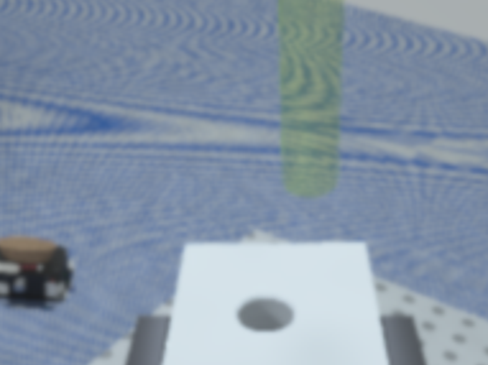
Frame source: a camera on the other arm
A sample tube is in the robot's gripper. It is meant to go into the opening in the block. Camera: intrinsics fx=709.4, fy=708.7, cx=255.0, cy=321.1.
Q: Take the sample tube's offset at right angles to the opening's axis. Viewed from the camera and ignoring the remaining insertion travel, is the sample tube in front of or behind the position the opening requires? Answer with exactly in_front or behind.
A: behind
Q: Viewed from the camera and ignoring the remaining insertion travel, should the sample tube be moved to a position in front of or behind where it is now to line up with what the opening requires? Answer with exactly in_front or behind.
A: in_front
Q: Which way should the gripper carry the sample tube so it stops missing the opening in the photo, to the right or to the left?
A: It should carry it to the left.
